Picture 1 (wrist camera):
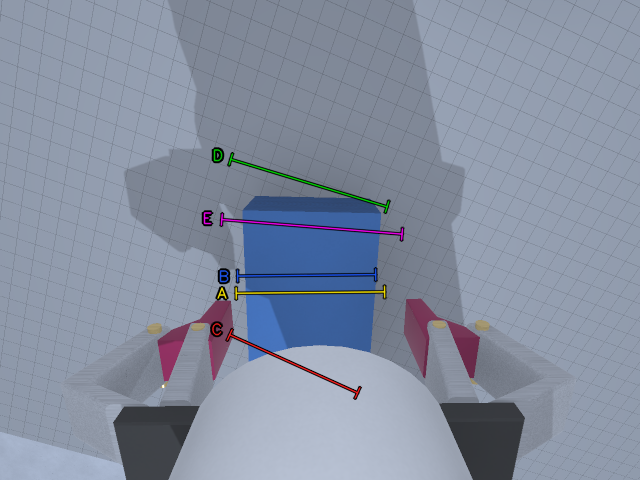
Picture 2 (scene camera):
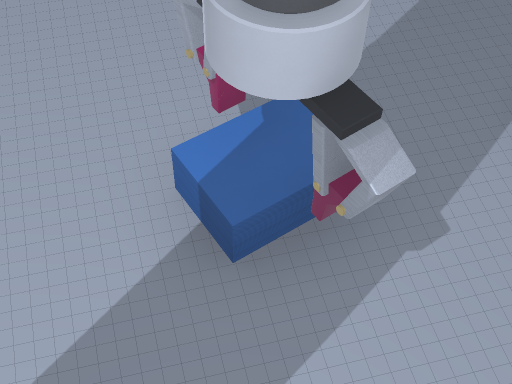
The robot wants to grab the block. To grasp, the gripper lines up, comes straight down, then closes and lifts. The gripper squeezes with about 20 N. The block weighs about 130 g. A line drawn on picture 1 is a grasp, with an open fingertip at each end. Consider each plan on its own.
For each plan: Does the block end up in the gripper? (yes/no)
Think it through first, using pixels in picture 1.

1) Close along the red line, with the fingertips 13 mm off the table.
Open fingertips: (229, 334) and (357, 392)
Way in: clear.
The fingers overlap it by 18 mm from their tips.
They meet a corner or a slope.
That's too steep for friction to hold.
Answer: no

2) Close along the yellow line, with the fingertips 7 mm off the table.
Open fingertips: (236, 293) and (384, 291)
Way in: clear.
The fingers overlap it by 24 mm from their tips.
Width at the pads: 54 mm
Once gripped, the pads press on it head-on.
Weight: about 130 g
Center of mass: (310, 293), 3 mm horizontally from the middle of where it's gripped
The pads can hold that.
Answer: yes
